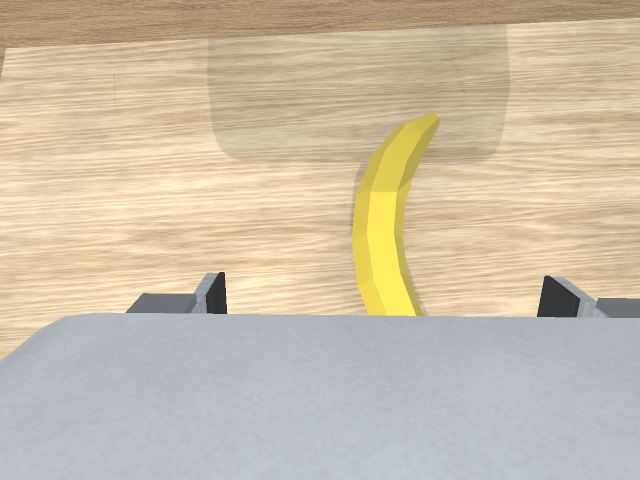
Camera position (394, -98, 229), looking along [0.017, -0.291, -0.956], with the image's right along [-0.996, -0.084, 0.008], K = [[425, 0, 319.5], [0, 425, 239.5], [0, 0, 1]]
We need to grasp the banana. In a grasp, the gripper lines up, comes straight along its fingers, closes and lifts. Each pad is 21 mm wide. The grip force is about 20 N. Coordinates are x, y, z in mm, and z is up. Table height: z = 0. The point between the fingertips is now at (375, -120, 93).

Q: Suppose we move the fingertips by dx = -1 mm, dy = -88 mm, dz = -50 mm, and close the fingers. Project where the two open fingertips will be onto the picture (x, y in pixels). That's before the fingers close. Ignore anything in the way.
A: (276, 141) and (478, 143)

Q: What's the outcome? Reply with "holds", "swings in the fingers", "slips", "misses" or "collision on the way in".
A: misses
